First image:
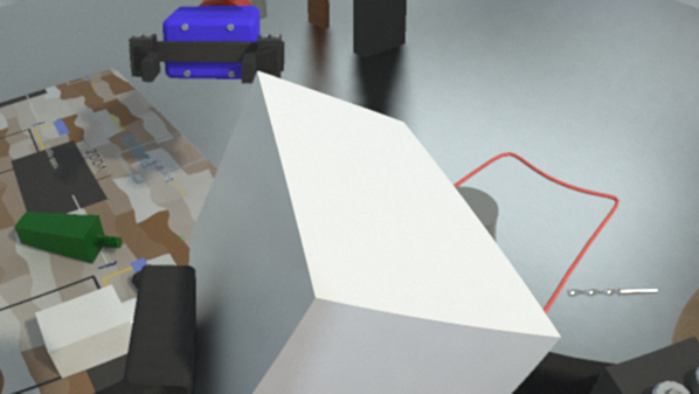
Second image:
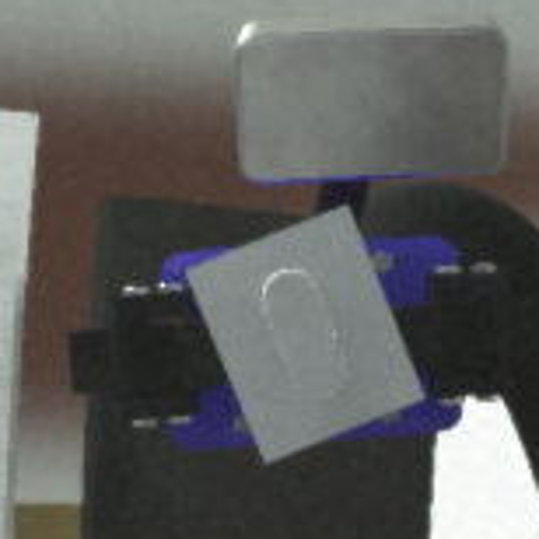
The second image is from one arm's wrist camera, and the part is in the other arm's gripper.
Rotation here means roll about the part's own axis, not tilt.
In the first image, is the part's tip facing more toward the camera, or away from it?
away
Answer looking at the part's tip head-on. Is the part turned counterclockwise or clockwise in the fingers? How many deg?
counterclockwise, 18.9°
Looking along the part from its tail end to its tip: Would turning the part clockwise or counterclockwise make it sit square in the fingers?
counterclockwise
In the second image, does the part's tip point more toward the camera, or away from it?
toward
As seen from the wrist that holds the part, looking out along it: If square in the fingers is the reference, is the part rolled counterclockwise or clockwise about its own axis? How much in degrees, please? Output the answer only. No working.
clockwise, 18.9°
